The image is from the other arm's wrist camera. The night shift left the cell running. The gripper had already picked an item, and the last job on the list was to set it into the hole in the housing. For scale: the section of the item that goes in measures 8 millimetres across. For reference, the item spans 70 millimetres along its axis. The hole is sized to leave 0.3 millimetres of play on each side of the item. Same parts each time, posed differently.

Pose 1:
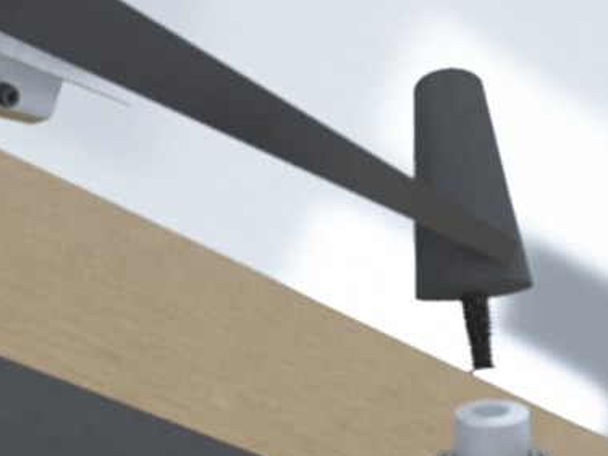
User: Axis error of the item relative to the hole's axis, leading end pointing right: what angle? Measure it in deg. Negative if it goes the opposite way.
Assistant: 6

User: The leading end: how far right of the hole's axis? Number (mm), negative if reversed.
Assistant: -1.6

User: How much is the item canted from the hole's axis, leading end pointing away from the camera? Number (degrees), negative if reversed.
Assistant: -13

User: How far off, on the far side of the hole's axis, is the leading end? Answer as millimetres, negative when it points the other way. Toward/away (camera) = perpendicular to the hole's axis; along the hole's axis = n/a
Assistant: 5.3

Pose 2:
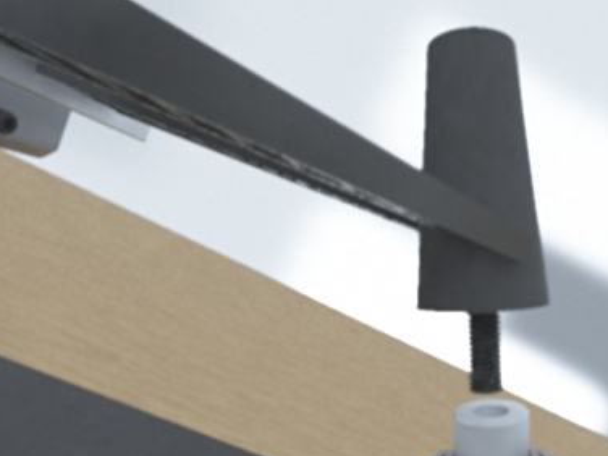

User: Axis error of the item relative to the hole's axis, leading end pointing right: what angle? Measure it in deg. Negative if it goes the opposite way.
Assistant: 1

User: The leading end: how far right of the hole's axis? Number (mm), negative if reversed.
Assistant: -0.9

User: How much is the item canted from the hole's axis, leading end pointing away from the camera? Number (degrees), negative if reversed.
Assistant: -1

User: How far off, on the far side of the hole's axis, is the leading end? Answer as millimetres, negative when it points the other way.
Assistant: -1.9

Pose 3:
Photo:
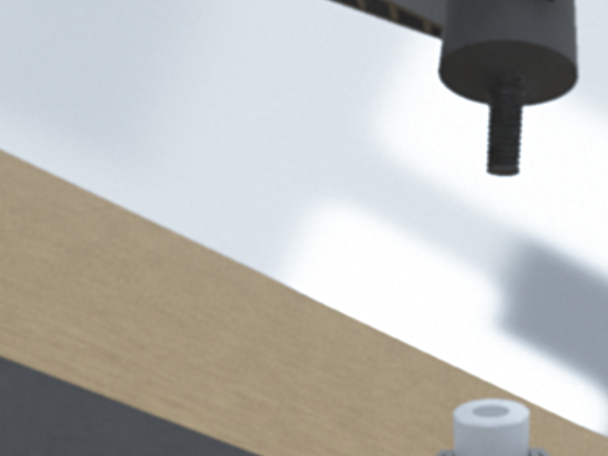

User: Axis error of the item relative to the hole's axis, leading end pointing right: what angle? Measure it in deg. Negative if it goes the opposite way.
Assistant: -4

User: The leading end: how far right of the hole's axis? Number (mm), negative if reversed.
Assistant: 3.5

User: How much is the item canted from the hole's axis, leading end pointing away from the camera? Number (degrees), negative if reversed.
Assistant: -4

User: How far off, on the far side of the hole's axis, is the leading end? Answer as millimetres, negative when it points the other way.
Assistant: 0.3

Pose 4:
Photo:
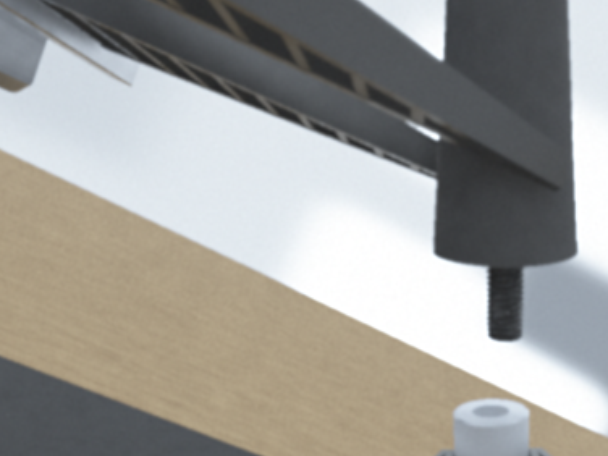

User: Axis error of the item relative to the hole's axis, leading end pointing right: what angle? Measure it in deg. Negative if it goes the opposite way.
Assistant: -1

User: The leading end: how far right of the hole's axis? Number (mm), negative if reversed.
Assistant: 3.3

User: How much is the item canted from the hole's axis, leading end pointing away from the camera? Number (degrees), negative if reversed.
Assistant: 13

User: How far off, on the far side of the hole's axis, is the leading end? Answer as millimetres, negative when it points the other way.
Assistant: -2.8

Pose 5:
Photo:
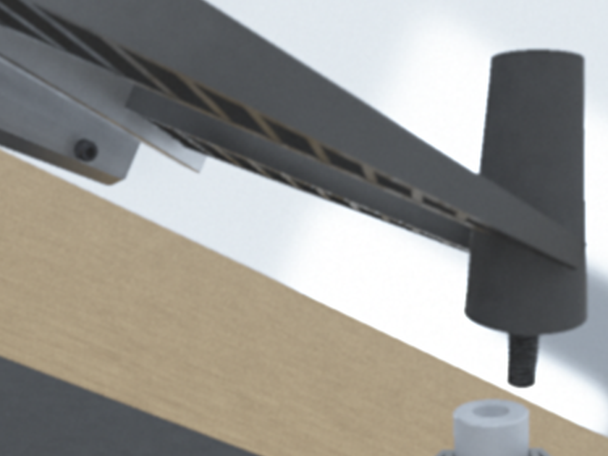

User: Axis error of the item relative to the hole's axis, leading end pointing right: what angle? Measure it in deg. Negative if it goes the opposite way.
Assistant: -2

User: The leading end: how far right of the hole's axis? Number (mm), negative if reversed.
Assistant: 7.3

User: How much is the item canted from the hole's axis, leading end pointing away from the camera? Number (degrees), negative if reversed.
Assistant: 13

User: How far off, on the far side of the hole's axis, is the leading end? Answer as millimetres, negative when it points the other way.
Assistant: 10.1

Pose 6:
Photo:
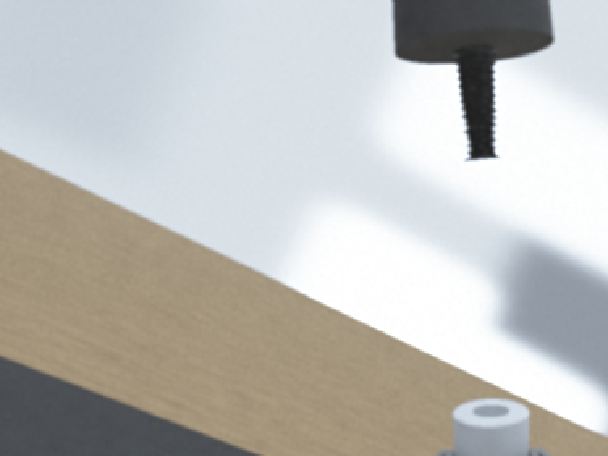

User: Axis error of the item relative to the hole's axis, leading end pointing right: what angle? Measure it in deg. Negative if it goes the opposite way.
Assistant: 3

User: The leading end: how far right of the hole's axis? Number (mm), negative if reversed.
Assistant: -0.6

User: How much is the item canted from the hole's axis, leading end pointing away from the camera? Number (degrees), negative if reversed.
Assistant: 13

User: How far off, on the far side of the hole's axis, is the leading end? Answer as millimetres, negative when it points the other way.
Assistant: -4.9

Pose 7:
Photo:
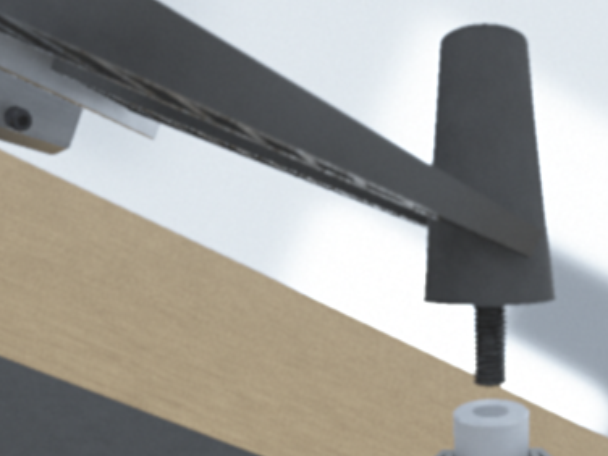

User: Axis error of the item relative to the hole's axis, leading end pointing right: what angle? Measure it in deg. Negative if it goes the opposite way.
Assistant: 0

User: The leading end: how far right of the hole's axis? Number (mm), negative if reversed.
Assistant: 0.0

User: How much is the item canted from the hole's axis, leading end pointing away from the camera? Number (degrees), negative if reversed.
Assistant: 0

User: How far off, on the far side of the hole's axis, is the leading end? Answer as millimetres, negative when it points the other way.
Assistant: 0.0
